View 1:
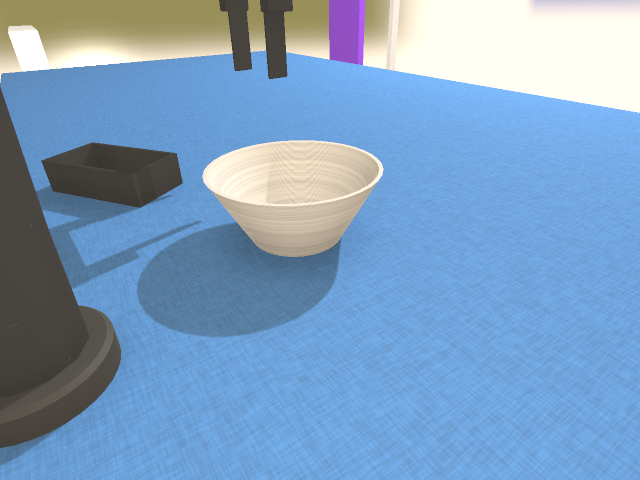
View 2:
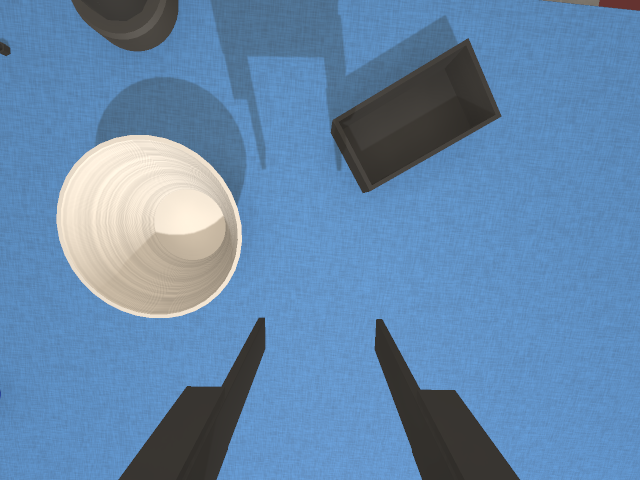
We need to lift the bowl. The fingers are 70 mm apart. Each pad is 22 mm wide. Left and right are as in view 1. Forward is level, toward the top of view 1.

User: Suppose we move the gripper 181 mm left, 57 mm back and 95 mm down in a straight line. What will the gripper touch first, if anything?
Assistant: The tray
